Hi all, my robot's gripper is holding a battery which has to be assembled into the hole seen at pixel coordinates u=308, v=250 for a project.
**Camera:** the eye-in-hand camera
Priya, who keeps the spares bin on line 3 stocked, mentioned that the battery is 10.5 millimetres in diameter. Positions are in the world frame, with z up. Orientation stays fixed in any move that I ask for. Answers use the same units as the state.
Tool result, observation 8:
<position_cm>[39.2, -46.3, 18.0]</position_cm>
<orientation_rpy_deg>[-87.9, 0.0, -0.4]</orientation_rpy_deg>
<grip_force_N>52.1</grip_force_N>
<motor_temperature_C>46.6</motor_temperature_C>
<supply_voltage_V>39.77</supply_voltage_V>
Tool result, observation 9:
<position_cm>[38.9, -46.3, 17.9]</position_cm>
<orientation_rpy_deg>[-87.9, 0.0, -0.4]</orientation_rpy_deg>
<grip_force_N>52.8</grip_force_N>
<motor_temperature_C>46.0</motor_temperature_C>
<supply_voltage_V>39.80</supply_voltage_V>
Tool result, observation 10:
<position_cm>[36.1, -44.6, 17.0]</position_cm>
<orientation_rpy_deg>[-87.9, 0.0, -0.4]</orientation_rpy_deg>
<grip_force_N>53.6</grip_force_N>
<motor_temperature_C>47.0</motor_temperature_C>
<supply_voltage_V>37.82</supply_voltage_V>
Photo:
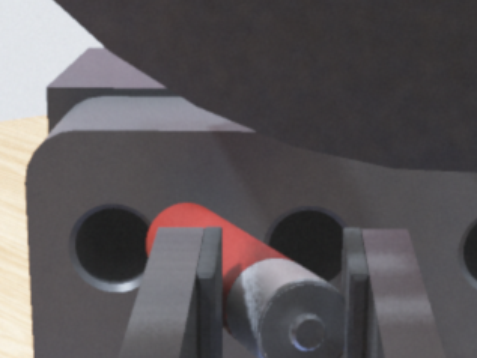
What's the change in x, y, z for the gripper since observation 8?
[-3.1, 1.7, -1.0]
